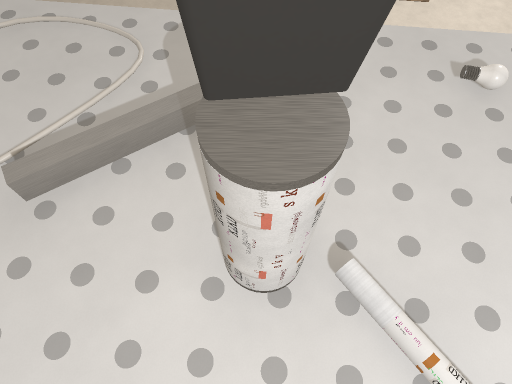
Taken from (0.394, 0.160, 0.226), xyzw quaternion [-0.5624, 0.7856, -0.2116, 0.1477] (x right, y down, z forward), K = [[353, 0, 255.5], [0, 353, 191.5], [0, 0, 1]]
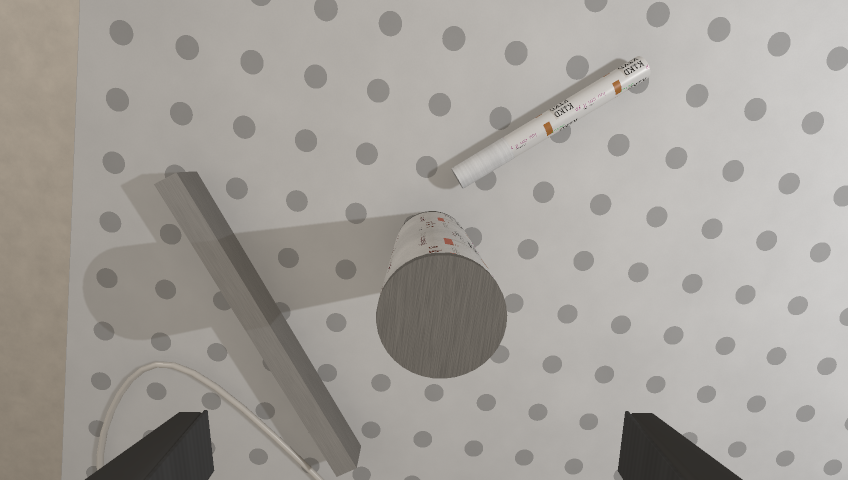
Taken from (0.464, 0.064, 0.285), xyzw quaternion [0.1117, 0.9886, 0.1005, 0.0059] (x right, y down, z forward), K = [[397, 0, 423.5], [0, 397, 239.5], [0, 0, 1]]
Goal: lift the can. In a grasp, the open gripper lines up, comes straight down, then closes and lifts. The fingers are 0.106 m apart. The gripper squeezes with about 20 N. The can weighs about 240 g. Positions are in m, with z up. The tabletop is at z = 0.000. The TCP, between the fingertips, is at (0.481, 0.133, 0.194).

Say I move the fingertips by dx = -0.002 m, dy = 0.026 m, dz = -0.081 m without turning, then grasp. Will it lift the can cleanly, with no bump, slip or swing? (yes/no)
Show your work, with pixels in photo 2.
Open fingertips: (321, 368) and (546, 369)
Their height above the table: 0.113 m
Way in: clear.
The fingers overlap it by 0.021 m from their tips.
They meet a corner or a slope.
That's too steep for friction to hold.
Answer: no

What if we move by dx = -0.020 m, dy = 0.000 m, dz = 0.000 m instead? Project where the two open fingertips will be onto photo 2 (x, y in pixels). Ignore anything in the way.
(284, 425) and (696, 425)

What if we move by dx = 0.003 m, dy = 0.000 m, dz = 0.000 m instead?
(201, 442) and (610, 443)
